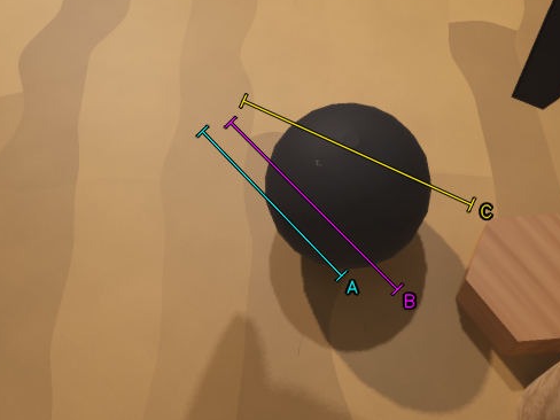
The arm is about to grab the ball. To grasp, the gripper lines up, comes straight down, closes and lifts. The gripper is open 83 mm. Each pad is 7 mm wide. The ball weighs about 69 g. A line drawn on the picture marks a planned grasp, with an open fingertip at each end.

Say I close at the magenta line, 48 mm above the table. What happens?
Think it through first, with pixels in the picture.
Open fingertips: [230, 122] and [397, 289]
Way in: clear.
The fingers overlap it by 7 mm from their tips.
They meet a corner or a slope.
That's too steep for friction to hold.
Answer: It slips out as the fingers close.
